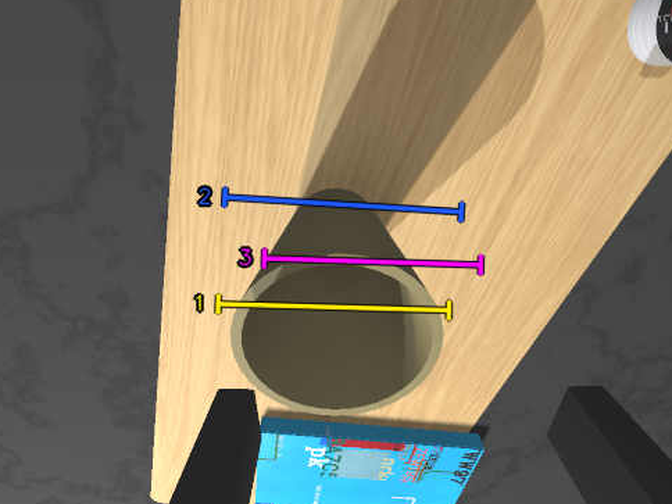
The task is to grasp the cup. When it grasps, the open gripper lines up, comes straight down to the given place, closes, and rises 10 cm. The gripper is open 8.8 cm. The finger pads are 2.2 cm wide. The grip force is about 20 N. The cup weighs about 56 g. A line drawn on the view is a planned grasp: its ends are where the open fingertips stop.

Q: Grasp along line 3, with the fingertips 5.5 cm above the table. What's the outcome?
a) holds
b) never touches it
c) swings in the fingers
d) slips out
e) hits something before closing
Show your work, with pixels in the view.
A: Open fingertips: [264, 258] and [480, 265]
Way in: a finger hits the cup at [242, 302].
Answer: e
